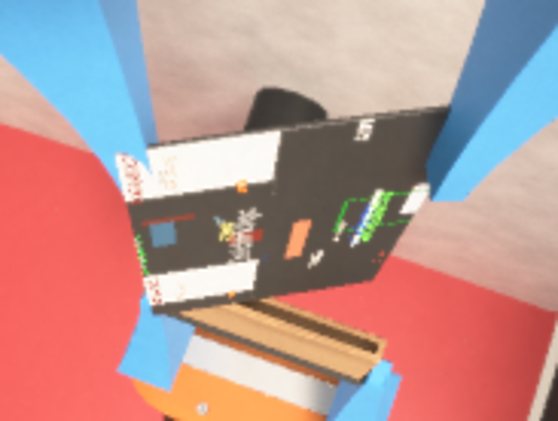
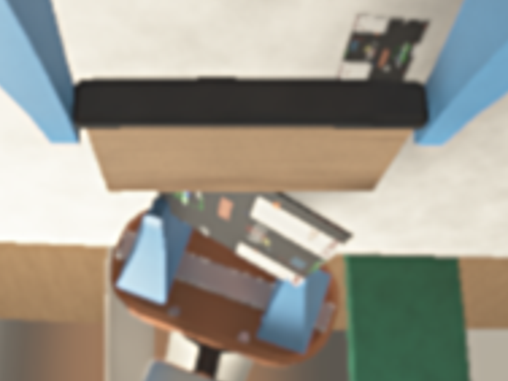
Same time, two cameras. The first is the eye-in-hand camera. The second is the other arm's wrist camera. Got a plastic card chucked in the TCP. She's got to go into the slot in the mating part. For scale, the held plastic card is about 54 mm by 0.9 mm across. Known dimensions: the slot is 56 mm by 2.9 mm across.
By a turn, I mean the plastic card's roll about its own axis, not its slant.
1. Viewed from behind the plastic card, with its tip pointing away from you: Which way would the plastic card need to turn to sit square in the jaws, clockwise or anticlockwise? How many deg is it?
10.0° clockwise
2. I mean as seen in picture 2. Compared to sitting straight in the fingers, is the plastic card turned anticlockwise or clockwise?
Clockwise
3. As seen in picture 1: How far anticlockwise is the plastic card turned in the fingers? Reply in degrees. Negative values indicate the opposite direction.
10.0
